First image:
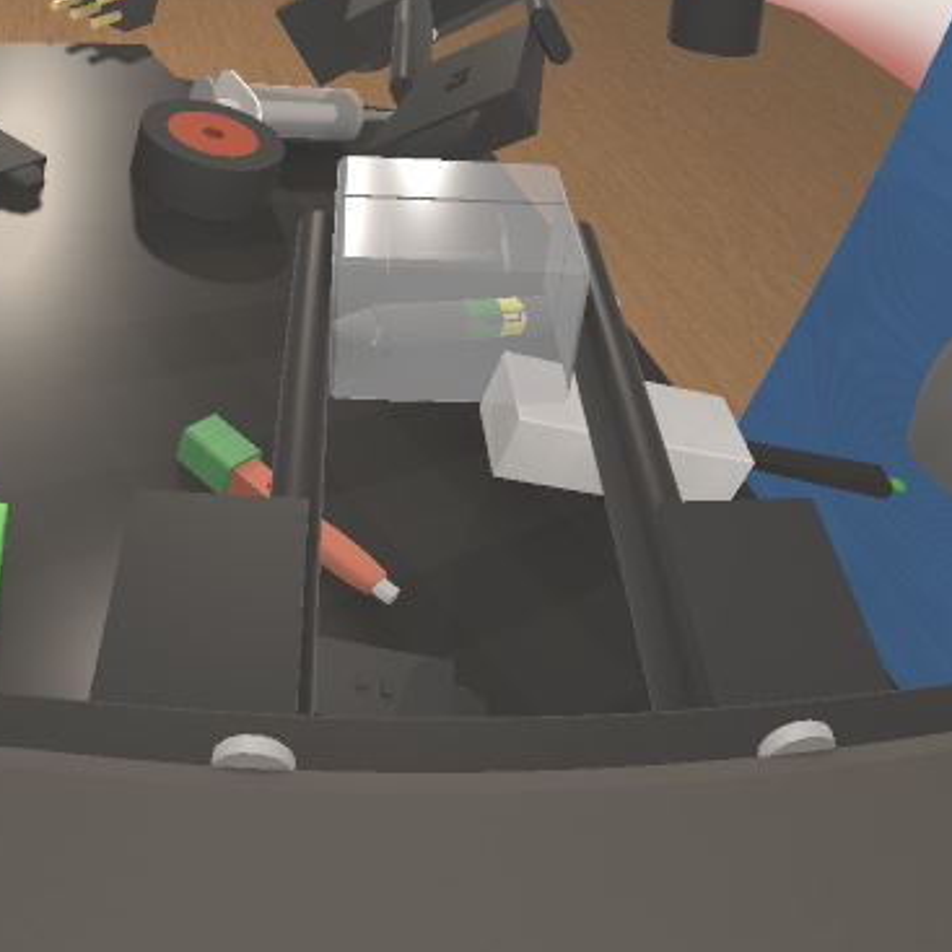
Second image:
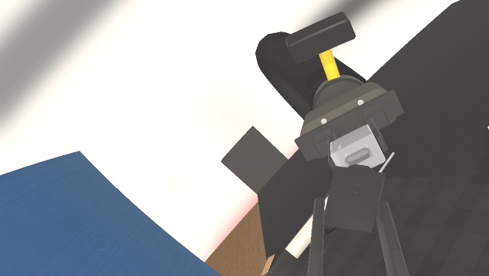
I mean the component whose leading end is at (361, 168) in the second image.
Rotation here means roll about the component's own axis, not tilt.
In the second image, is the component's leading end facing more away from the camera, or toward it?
Away
